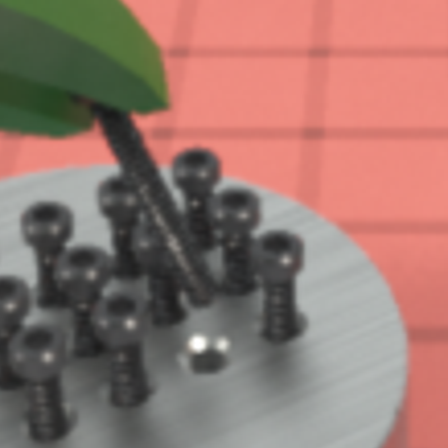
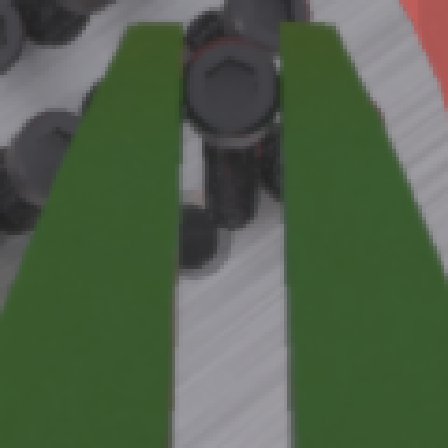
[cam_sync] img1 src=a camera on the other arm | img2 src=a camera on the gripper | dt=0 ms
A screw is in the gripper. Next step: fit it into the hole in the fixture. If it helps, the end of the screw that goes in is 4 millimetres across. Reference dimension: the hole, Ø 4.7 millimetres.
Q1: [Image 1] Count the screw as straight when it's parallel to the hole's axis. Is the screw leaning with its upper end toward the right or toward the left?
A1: Its upper end is leaning toward the left.

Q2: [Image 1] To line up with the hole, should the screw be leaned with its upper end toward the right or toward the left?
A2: Its upper end should be leaned toward the right.

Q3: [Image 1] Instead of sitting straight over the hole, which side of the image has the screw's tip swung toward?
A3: Right

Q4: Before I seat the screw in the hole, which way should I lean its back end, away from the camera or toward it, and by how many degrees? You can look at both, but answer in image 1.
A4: Toward the camera, by 4 degrees.

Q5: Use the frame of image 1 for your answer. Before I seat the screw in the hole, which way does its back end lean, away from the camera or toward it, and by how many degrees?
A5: Away from the camera, by 4 degrees.
